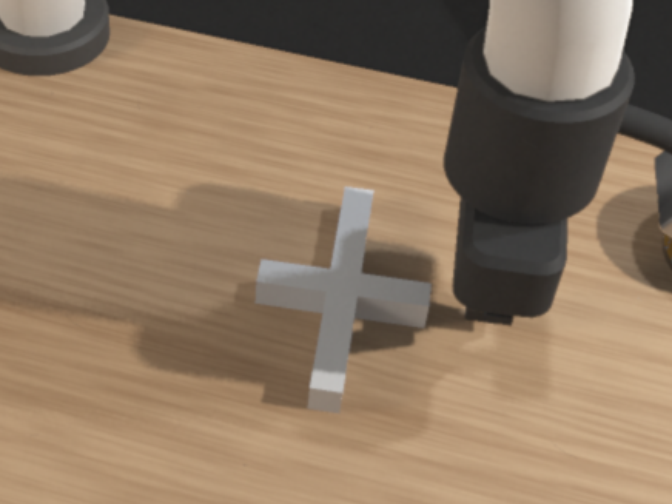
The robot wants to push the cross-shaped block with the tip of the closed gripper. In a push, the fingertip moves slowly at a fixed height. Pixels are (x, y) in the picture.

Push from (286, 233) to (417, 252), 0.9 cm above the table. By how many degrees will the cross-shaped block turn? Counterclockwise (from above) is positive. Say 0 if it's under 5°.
-40
